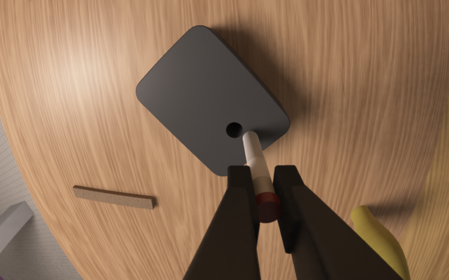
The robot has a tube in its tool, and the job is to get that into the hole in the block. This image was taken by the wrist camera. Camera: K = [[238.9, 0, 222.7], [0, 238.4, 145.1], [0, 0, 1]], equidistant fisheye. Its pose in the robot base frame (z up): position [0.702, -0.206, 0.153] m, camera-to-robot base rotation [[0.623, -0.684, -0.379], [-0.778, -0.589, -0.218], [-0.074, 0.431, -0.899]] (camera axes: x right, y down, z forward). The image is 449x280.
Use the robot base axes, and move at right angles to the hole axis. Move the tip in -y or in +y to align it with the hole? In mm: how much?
+y, 8.6 mm
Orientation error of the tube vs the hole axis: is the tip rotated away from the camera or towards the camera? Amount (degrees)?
Towards, 0.8°
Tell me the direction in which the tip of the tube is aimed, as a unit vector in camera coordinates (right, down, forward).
[0.00, -0.44, 0.90]
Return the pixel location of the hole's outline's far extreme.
(234, 138)
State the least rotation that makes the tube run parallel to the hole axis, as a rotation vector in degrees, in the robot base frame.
[-4, -2, 0]
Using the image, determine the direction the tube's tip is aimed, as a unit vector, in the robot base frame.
[-0.04, 0.07, -1.00]
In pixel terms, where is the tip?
(250, 137)
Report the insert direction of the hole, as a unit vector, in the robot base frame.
[0.00, 0.00, -1.00]
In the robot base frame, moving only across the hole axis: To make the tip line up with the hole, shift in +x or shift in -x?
-x
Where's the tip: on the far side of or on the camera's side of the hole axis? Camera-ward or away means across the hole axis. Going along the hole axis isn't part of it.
Far side
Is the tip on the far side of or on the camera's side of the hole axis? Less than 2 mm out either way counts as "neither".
Far side
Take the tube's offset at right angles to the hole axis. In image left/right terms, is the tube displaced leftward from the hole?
No
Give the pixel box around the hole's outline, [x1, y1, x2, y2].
[226, 122, 243, 138]
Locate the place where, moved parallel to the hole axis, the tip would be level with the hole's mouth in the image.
(250, 135)
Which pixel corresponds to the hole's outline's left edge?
(225, 130)
